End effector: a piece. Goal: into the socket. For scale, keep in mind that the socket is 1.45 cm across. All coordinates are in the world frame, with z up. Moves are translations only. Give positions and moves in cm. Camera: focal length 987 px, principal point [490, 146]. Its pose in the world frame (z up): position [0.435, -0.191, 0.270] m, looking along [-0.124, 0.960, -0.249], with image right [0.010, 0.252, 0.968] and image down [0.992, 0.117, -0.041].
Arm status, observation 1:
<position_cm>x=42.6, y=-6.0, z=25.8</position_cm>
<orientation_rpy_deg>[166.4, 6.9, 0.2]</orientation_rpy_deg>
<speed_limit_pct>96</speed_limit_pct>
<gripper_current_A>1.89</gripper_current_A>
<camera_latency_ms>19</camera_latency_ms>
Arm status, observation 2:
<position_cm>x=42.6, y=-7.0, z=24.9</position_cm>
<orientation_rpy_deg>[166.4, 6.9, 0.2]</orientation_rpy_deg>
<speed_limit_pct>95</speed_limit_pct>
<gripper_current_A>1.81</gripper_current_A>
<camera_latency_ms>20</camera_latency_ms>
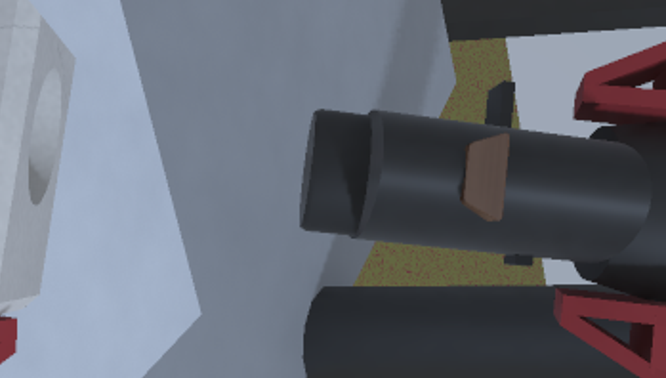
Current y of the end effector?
-7.0

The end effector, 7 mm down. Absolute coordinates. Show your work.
Now at x=42.6, y=-7.0, z=24.9
Move by x=0.0, y=0.0, z=-0.7
x: 42.6 + 0.0 = 42.6
y: -7.0 + 0.0 = -7.0
z: 24.9 - 0.7 = 24.2
Answer: x=42.6, y=-7.0, z=24.2

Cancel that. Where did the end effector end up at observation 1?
x=42.6, y=-6.0, z=25.8

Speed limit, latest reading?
95%
